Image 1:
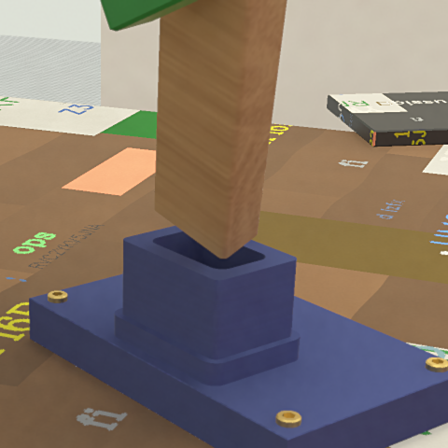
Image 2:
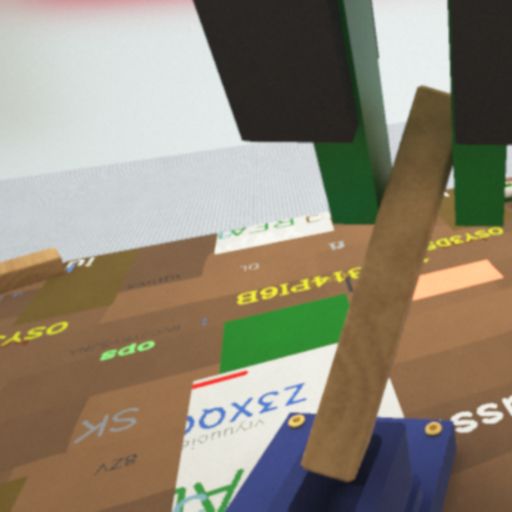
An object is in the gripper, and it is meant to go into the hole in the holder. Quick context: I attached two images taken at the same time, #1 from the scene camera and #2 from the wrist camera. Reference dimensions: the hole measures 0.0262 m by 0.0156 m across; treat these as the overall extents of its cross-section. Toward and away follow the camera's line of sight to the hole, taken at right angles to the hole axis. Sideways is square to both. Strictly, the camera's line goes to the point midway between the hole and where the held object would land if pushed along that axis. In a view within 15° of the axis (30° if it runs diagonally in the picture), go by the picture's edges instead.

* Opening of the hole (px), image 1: x=208, y=248
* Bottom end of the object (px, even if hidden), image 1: x=205, y=222
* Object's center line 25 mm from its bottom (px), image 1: x=211, y=143
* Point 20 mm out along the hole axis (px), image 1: x=211, y=165
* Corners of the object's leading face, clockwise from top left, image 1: x=156, y=210, x=187, y=187, x=254, y=235, x=223, y=259
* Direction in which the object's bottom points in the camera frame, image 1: [0.03, 0.60, 0.80]
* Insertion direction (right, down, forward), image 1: [0.01, 0.91, 0.41]
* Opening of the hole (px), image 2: x=338, y=473
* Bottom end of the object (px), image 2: x=337, y=453
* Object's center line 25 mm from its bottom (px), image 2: x=368, y=351
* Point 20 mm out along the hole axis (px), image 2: x=325, y=404
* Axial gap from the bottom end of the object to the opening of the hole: 6.4 mm
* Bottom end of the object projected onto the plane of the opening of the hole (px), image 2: x=341, y=474
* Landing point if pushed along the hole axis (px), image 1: x=204, y=248
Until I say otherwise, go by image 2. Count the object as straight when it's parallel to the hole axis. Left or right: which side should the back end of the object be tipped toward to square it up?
Left
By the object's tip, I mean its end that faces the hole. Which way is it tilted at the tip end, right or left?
left
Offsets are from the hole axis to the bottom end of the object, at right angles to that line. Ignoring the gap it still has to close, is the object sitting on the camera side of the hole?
Yes
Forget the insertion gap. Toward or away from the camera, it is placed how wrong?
Too much toward the camera
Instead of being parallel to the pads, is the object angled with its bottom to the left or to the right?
Left
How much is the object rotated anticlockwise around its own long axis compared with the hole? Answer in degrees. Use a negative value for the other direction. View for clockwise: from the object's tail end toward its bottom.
7
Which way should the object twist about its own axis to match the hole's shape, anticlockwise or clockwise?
Clockwise
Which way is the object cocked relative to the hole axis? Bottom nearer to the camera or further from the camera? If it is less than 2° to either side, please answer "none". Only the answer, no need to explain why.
Nearer
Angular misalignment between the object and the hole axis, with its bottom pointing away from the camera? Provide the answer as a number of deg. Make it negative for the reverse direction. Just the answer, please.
-12
